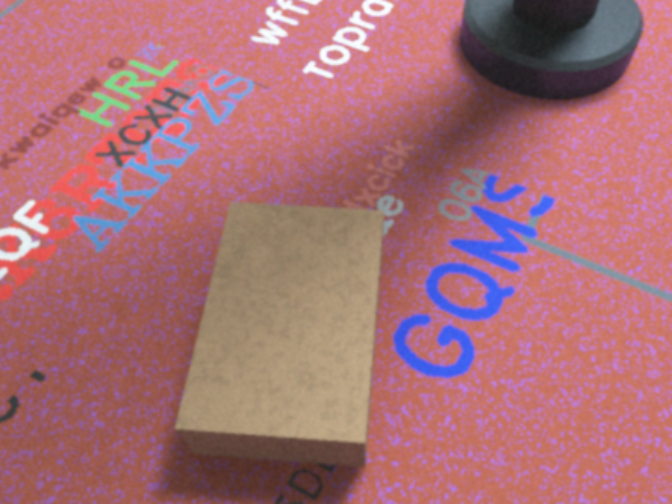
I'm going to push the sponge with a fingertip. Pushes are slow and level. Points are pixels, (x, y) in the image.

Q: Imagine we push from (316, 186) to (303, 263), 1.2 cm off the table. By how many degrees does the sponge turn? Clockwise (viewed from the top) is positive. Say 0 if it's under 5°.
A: 0
